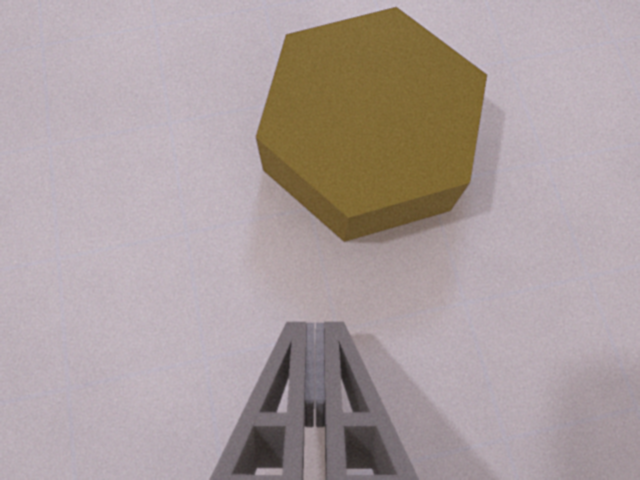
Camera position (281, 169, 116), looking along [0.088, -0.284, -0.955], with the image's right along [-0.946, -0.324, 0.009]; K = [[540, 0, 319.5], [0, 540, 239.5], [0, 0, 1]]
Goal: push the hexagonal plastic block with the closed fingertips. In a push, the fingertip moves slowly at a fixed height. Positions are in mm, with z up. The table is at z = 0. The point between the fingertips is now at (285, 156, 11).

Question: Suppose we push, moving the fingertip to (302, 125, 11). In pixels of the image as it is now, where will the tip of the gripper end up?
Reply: (286, 164)

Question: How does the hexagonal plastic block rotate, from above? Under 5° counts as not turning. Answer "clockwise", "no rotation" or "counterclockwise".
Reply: clockwise
